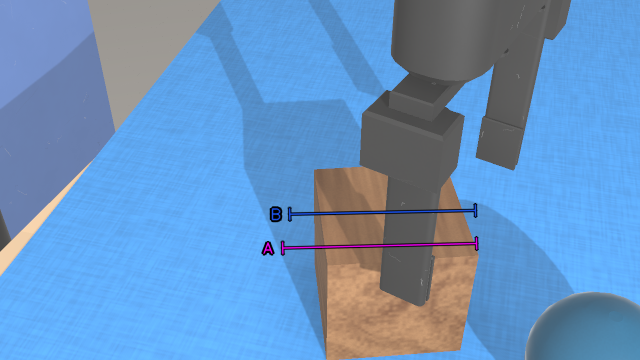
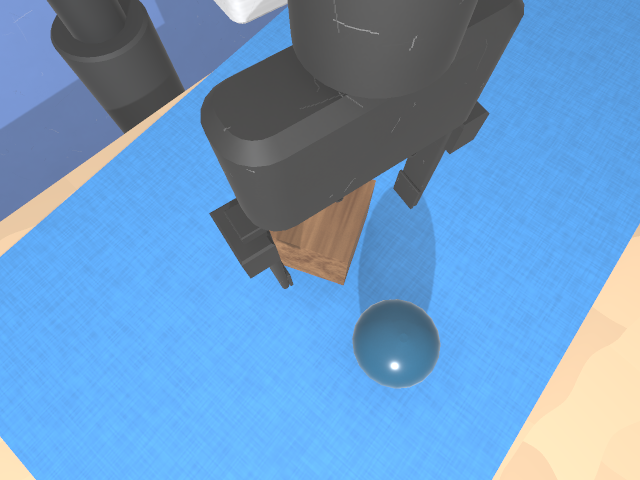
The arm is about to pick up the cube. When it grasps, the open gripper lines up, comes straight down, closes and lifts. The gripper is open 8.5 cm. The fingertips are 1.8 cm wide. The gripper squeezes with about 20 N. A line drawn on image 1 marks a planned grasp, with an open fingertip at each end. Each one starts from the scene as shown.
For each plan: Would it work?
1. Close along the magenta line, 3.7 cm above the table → Yes.
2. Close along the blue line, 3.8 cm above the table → Yes.
